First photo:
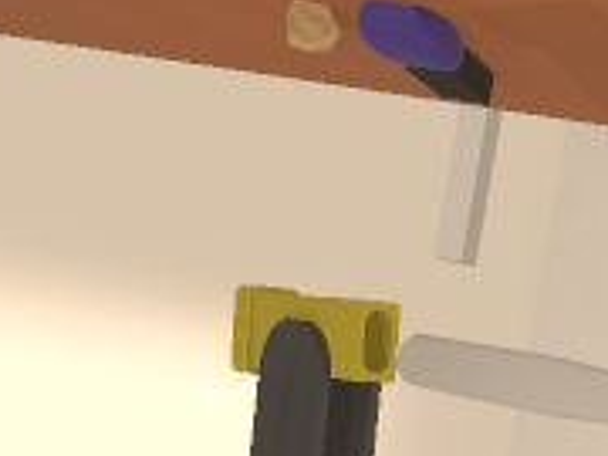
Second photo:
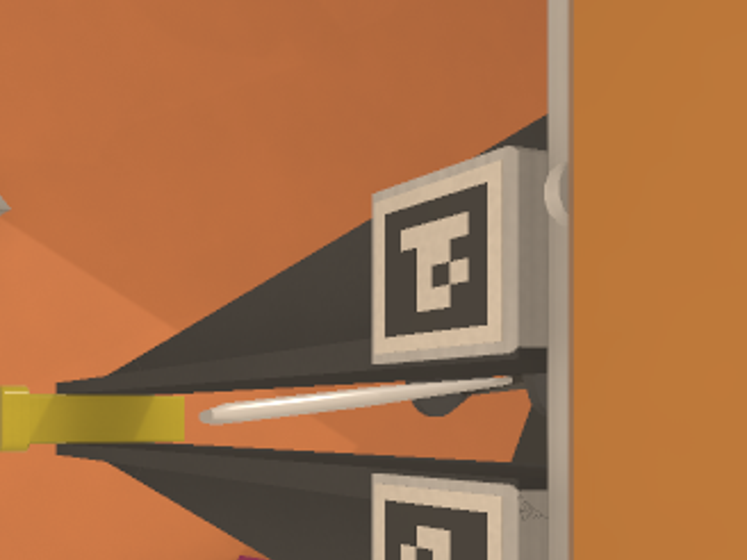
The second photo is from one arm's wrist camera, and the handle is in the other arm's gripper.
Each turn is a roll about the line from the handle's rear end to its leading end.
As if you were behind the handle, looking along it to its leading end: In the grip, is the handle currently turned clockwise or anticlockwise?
Clockwise
